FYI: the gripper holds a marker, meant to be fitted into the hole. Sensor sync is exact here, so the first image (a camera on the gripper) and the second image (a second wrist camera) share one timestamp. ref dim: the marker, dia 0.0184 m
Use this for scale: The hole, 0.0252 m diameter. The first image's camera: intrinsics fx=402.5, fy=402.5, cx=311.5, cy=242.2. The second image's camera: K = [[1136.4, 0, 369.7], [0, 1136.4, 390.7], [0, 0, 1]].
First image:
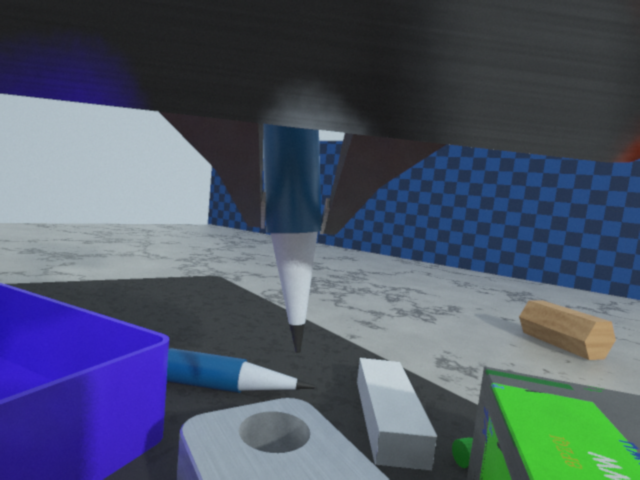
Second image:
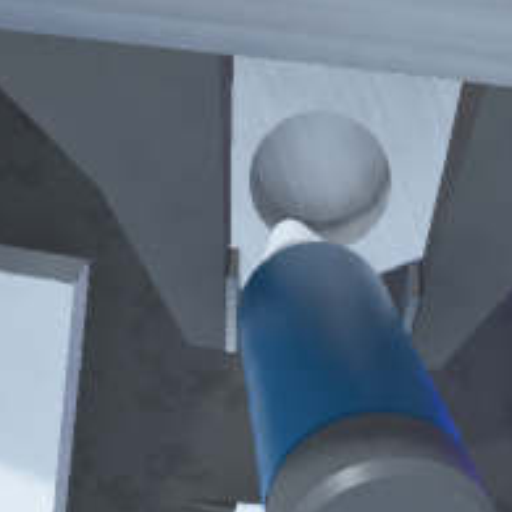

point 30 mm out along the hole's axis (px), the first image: [282, 348]
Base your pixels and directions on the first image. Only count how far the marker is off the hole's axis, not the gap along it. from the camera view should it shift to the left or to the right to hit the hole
to the left
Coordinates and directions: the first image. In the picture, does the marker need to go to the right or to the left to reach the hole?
It needs to go to the left.
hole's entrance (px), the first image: [274, 430]
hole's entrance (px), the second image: [320, 182]
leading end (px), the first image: [298, 351]
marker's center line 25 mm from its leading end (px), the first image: [295, 280]
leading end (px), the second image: [284, 217]
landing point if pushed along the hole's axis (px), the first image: [289, 432]
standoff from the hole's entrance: 29.6 mm
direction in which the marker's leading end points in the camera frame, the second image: [-0.15, -0.42, 0.90]
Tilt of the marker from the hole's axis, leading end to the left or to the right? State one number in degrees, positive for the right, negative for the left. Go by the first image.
7
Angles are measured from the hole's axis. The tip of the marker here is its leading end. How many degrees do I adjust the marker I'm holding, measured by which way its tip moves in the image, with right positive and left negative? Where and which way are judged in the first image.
-7°
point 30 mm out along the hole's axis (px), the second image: [318, 228]
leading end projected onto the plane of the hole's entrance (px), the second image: [290, 174]
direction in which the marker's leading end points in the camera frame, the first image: [0.03, 0.99, 0.11]
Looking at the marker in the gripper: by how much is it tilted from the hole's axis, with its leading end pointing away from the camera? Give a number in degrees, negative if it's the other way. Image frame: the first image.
0
